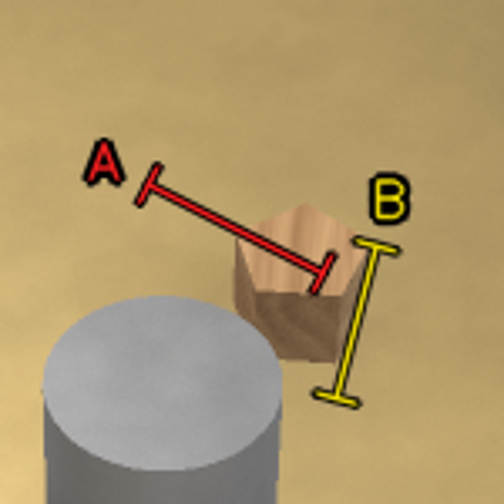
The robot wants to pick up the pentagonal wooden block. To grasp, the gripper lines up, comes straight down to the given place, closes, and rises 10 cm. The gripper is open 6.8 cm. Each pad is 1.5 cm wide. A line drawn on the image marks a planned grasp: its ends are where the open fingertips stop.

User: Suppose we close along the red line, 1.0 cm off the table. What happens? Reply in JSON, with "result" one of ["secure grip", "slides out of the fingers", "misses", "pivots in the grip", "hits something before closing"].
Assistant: {"result": "hits something before closing"}
